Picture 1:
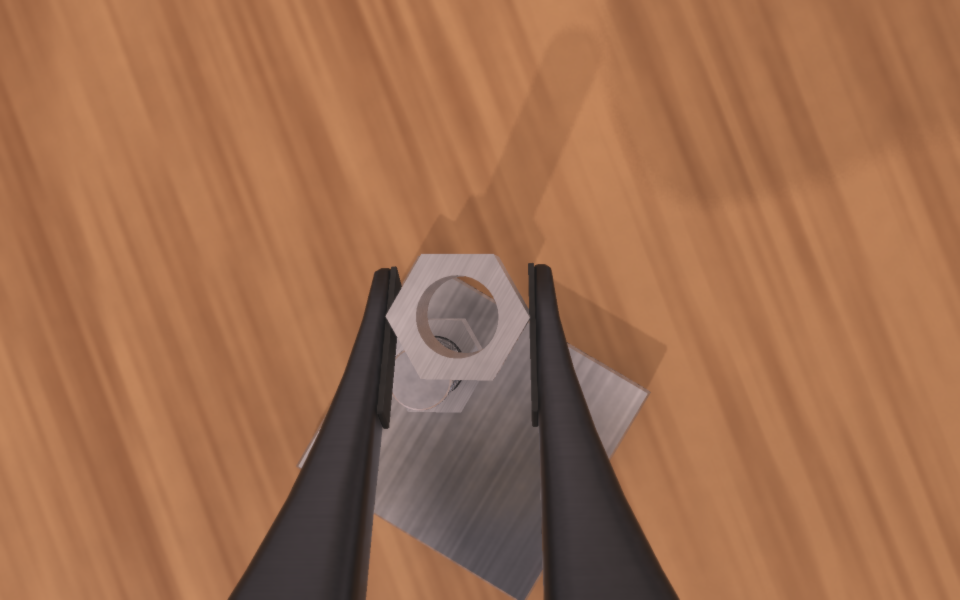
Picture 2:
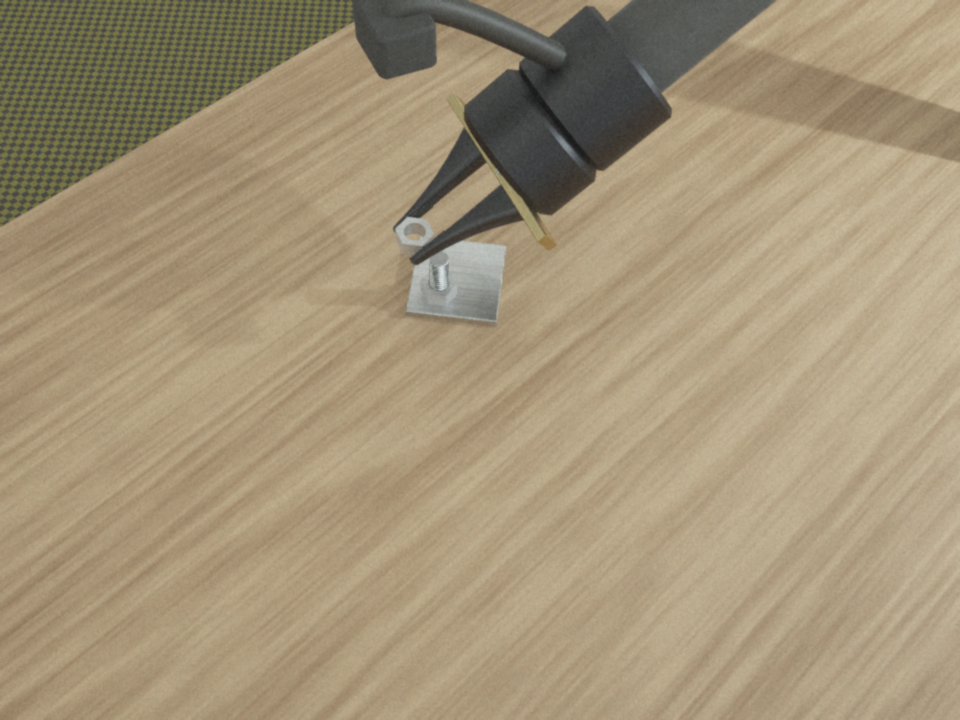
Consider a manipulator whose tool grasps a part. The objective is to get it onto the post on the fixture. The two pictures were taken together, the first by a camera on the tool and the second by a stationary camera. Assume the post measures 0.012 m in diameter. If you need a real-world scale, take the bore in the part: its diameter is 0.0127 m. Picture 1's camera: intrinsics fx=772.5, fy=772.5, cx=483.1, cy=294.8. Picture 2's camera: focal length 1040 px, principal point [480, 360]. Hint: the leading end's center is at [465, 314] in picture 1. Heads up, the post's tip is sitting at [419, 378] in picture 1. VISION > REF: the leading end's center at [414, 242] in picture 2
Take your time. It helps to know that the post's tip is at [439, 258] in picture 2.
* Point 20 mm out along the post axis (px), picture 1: [401, 393]
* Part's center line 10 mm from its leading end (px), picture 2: [414, 231]
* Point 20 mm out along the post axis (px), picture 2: [439, 236]
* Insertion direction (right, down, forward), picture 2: [-0.04, 0.55, 0.83]
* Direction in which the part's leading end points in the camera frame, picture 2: [-0.07, 0.52, 0.85]
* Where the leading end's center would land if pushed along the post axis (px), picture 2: [414, 253]
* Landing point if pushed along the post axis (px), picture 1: [469, 312]
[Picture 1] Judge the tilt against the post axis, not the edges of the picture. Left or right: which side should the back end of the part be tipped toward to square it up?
Right
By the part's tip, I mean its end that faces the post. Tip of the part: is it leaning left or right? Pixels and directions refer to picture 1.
Right.
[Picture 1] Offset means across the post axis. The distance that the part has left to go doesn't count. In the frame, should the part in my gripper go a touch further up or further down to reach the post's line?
down
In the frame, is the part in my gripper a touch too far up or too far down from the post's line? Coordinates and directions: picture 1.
up
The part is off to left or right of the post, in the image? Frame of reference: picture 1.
Right
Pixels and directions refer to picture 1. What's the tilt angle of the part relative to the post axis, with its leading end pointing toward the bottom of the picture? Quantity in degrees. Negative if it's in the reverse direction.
-0.2
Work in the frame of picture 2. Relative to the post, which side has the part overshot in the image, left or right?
Left
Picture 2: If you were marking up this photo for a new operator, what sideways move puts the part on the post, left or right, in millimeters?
Right, 14 mm
